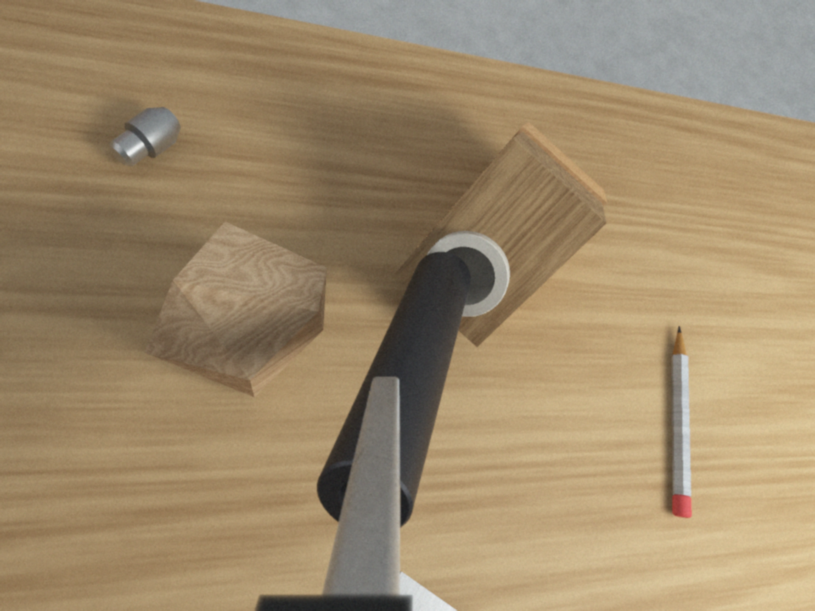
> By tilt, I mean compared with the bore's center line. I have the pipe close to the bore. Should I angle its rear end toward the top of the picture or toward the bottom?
Top

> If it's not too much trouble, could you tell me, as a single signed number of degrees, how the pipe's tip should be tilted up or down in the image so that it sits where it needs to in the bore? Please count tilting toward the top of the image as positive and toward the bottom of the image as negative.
-8°

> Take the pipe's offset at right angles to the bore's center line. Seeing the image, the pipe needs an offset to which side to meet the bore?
The right

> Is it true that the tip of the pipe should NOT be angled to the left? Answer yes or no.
yes

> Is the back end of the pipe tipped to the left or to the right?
right
